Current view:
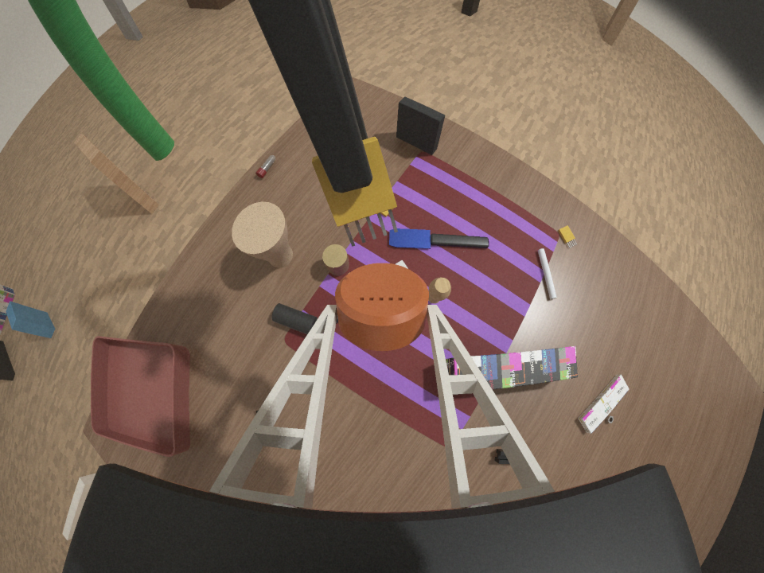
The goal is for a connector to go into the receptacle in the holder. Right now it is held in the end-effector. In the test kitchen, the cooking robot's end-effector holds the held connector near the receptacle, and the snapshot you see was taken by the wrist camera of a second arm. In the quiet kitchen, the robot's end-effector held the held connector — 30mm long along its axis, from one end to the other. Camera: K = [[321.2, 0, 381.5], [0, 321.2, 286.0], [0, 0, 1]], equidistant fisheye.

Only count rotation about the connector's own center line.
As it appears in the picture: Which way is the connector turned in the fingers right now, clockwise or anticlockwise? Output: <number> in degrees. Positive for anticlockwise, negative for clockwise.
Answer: 11
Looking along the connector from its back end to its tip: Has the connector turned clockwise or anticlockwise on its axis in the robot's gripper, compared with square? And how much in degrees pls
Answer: 11° anticlockwise
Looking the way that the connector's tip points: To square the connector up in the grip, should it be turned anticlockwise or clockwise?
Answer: clockwise
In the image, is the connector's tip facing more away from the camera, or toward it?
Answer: away
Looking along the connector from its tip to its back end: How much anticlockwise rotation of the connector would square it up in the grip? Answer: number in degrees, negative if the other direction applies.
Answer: 11
